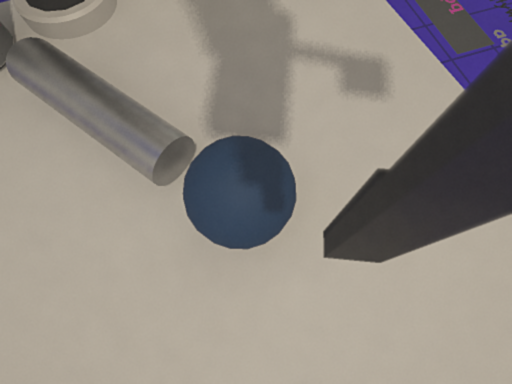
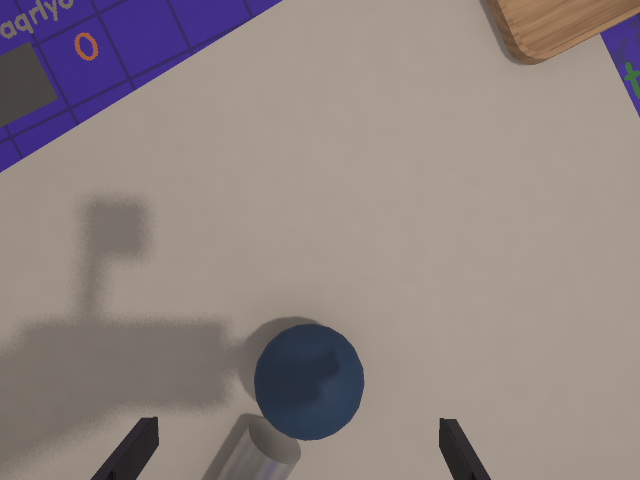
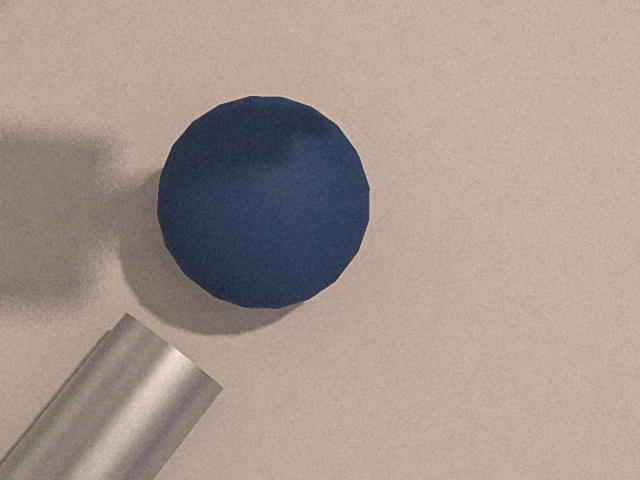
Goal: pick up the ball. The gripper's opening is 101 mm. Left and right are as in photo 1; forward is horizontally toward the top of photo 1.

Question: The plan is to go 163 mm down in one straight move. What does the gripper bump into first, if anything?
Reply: The table
